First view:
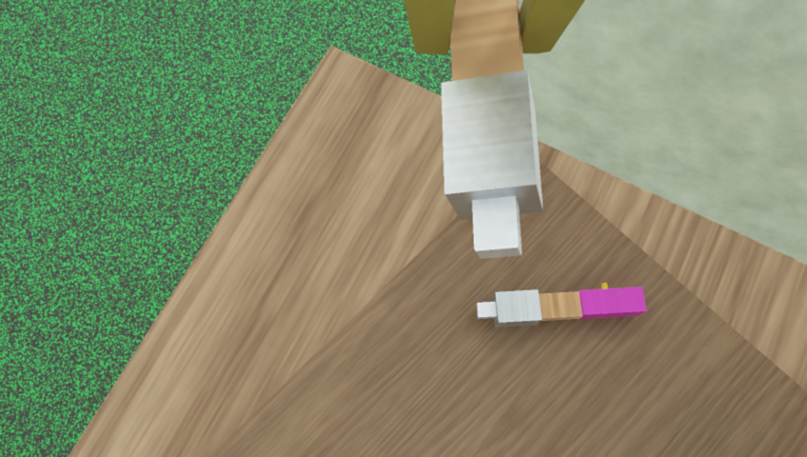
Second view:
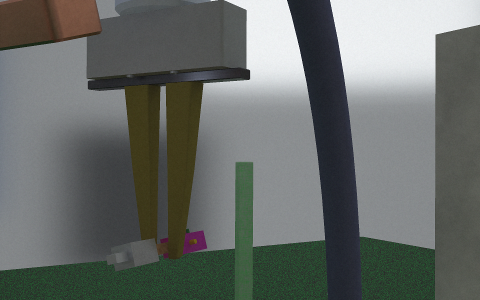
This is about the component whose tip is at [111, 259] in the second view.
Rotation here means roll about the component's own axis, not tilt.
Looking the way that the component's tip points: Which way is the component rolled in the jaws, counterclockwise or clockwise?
Clockwise
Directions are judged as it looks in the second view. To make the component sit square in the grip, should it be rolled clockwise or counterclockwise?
Clockwise
